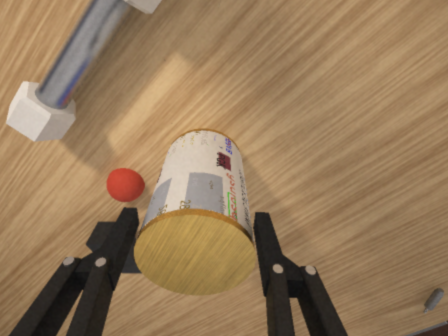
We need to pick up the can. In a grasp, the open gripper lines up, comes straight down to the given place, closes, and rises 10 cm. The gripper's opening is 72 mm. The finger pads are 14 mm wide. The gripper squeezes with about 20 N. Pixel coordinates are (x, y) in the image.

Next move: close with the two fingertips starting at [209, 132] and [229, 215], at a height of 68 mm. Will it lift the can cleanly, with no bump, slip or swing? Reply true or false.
false
